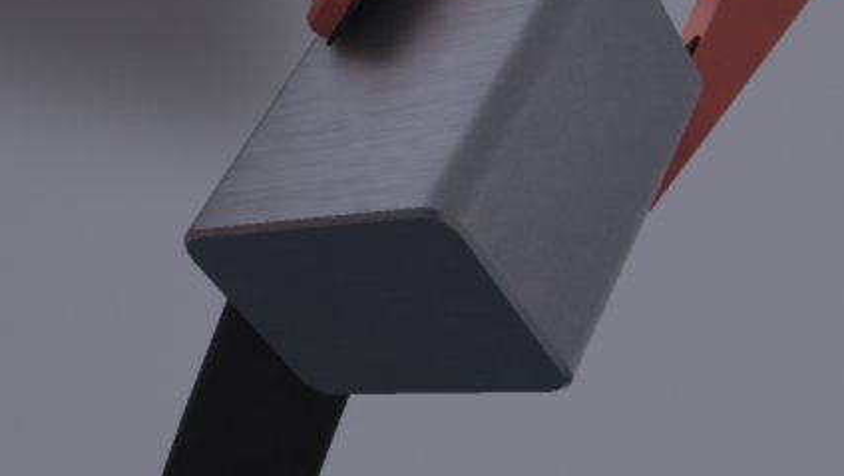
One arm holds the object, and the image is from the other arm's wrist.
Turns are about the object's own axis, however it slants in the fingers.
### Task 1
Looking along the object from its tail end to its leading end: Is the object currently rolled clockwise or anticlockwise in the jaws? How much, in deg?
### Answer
Anticlockwise, 31°
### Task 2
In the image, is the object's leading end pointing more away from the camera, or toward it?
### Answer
Toward
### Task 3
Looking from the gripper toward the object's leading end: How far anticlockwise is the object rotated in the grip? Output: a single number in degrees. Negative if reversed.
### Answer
31
